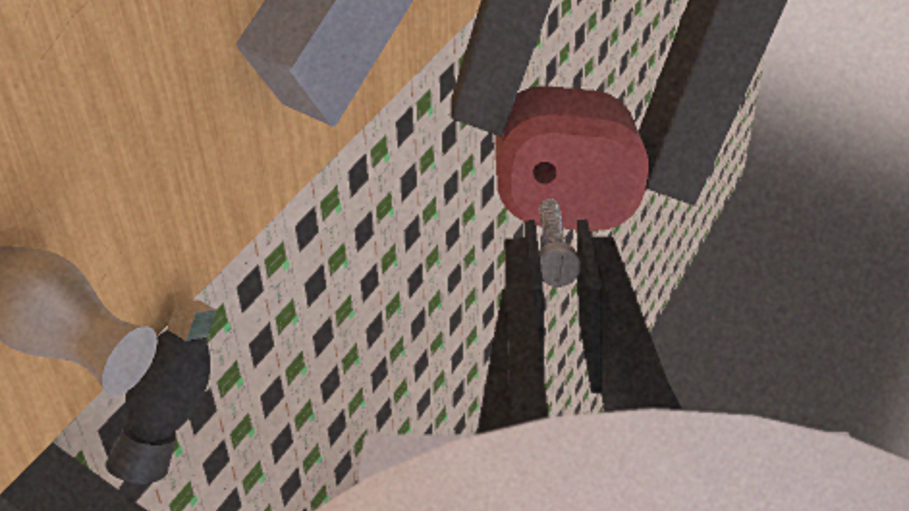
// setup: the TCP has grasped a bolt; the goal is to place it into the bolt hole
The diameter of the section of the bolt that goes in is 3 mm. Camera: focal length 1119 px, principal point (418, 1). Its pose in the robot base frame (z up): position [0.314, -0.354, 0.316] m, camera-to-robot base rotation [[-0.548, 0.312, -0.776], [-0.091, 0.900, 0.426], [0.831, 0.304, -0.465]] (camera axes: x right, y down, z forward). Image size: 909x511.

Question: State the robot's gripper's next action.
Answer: It's lined up and straight, so slide it straight in.
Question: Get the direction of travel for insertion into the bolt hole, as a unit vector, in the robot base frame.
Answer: [-0.85, 0.17, -0.49]
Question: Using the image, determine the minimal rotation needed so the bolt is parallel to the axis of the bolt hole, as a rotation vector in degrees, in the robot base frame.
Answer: [0, 0, 0]
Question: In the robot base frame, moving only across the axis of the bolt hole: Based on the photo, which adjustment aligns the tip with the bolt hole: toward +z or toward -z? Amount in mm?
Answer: +z, 0.2 mm
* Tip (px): (549, 207)
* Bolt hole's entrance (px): (544, 172)
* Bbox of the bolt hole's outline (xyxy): [532, 161, 556, 183]
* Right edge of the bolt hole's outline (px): (556, 171)
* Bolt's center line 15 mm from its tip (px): (556, 256)
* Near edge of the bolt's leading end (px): (547, 198)
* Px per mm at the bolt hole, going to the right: 6.4
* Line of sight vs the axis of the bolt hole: 24 degrees
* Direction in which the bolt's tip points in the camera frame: [0.04, -0.26, 0.96]
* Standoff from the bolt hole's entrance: 12.5 mm
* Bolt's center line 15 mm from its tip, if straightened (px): (557, 256)
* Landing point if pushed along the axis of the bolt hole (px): (543, 172)
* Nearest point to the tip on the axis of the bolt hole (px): (550, 207)
